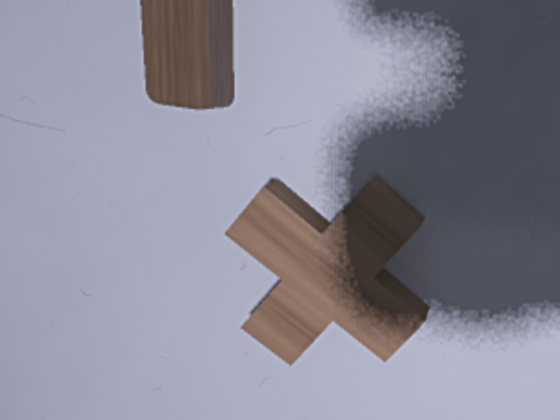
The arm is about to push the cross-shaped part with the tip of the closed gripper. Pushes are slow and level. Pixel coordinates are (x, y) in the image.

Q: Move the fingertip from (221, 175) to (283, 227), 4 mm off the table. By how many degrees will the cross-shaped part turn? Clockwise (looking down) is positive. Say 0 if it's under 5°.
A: 0
